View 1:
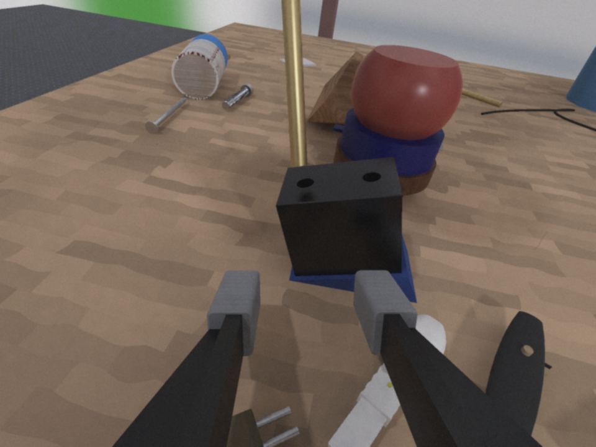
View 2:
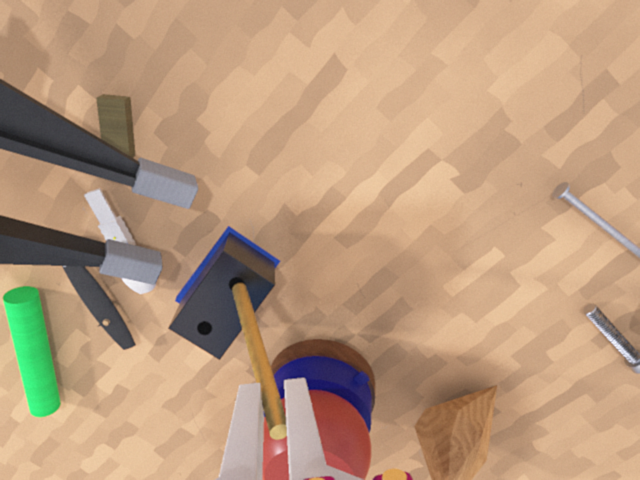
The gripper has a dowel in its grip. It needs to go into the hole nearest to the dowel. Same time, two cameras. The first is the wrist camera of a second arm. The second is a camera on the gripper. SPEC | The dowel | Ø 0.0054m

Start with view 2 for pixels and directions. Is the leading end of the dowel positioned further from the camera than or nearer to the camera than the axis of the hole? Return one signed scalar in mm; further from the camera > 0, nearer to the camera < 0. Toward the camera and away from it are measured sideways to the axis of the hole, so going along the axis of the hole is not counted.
-0.5

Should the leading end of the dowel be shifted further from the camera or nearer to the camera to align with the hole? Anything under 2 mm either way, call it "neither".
neither

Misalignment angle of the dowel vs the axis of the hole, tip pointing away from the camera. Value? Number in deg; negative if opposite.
-11.9

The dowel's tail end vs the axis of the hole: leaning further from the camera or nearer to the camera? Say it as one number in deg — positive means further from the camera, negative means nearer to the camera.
11.9

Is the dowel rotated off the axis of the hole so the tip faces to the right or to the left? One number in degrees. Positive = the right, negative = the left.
-13.8

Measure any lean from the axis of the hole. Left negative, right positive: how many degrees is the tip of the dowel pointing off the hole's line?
-13.8°

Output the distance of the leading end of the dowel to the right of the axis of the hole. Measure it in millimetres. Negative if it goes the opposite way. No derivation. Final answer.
1.5

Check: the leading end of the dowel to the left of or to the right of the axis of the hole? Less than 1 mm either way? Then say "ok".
Right
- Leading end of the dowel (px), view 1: [299, 164]
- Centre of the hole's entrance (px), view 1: [305, 183]
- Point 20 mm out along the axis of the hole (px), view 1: [294, 126]
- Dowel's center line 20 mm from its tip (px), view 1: [295, 99]
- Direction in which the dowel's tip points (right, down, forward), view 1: [0.05, 0.93, 0.35]
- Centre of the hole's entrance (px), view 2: [236, 284]
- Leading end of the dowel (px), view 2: [239, 289]
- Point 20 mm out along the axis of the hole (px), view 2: [232, 302]
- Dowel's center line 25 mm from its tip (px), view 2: [250, 329]
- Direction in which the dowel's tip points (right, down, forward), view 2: [-0.27, -0.46, 0.85]
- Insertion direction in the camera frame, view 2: [-0.08, -0.24, 0.97]
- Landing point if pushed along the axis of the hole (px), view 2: [240, 283]
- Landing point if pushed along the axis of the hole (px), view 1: [302, 181]

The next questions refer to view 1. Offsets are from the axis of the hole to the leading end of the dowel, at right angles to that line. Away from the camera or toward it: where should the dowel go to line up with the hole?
Toward it

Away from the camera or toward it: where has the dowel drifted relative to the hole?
Away from it
